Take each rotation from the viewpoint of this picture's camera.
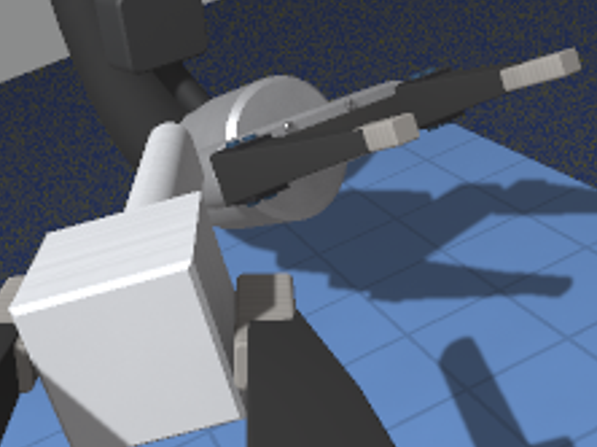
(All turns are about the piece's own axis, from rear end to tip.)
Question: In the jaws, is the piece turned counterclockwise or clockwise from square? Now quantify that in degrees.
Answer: Counterclockwise, 15.5°
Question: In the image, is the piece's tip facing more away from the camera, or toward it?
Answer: Away
